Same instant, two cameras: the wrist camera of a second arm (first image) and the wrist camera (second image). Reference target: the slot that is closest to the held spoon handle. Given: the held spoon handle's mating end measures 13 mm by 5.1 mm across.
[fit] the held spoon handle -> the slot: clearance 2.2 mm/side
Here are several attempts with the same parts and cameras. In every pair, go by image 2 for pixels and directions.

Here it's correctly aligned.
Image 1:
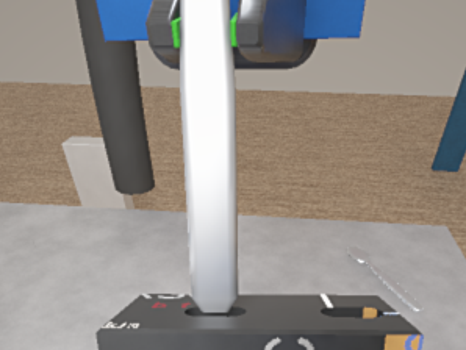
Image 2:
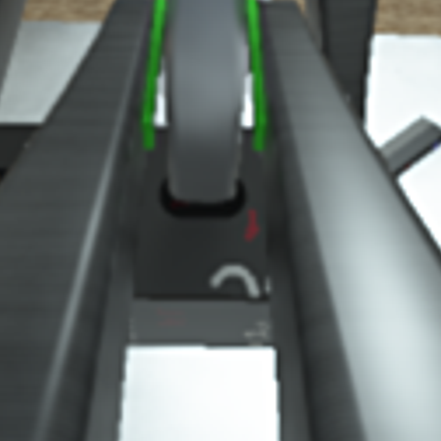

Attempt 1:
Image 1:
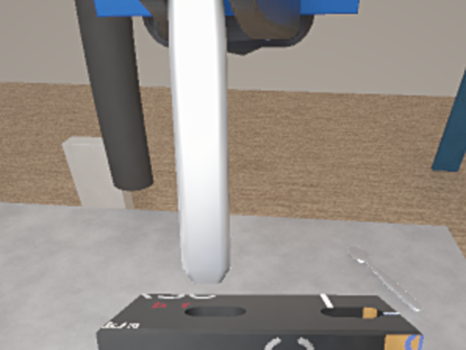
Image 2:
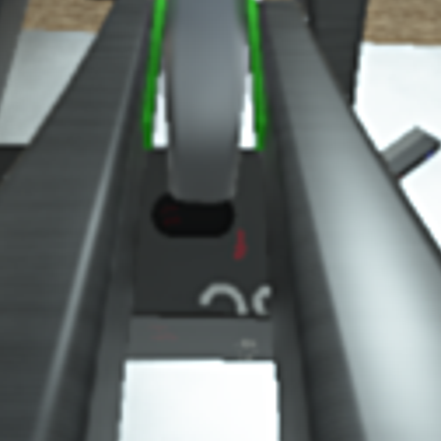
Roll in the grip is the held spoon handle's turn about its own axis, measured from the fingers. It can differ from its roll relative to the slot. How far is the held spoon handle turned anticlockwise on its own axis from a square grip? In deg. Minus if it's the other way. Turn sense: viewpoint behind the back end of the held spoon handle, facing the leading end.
0
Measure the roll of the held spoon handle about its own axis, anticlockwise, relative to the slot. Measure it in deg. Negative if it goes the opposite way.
0
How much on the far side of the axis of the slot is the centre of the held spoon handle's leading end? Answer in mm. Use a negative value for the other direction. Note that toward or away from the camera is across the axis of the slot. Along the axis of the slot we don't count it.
1.0
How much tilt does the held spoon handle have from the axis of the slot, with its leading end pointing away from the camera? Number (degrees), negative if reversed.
0

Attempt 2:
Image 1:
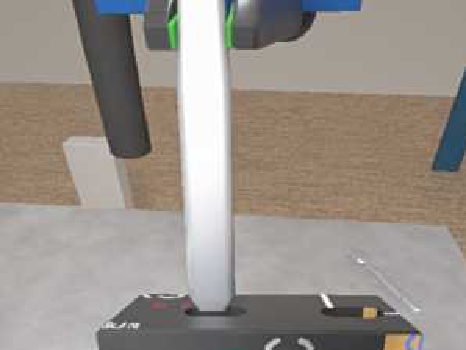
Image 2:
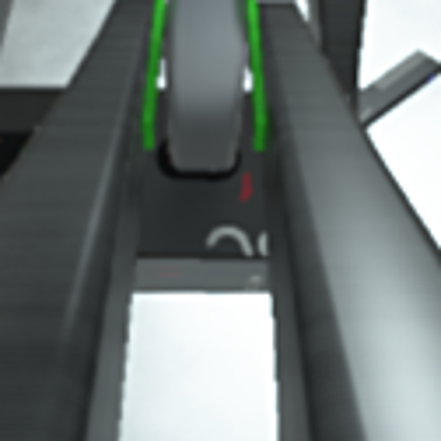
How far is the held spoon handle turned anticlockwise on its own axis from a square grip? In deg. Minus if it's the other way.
0
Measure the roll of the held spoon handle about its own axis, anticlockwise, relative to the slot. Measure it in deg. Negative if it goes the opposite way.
0
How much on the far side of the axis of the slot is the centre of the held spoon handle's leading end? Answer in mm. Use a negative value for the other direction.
-1.2
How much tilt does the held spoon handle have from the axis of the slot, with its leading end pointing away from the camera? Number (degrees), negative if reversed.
0
